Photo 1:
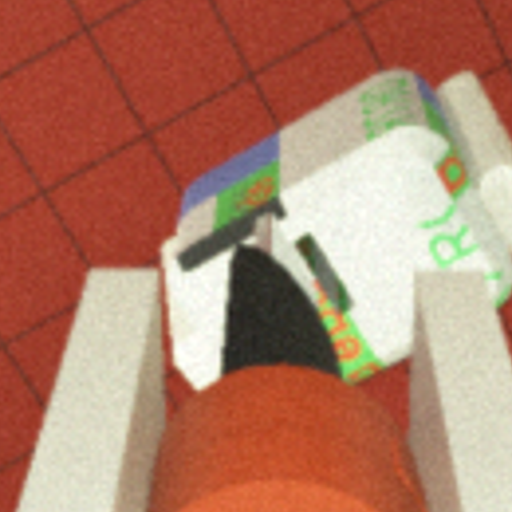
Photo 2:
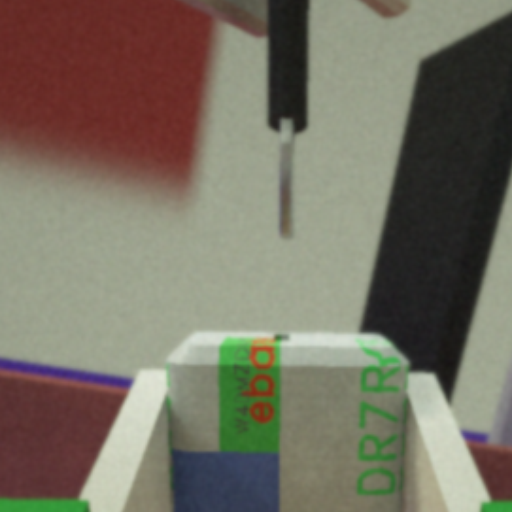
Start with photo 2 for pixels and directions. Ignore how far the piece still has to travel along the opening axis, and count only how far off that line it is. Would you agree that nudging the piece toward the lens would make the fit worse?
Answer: No

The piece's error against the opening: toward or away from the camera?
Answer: Away

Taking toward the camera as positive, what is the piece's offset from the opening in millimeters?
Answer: -8 mm

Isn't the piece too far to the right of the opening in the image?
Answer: Yes
